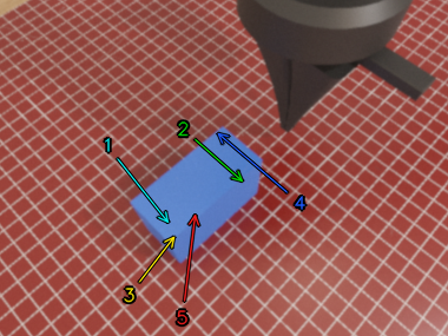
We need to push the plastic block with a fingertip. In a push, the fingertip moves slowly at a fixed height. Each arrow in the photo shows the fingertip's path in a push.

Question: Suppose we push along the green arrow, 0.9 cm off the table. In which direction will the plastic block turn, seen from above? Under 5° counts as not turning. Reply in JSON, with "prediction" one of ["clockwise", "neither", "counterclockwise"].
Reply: {"prediction": "clockwise"}
